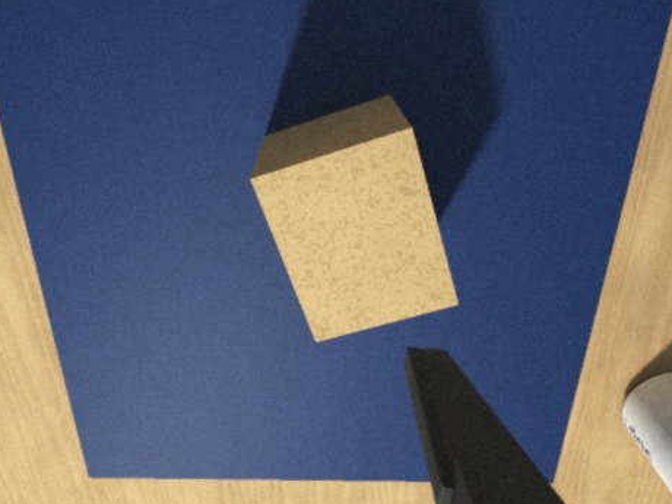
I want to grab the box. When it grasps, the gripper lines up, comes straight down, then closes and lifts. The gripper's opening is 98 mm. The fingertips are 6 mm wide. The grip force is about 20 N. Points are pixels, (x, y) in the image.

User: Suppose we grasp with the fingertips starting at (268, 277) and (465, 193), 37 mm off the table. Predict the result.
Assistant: It's held firmly, and lifts cleanly.
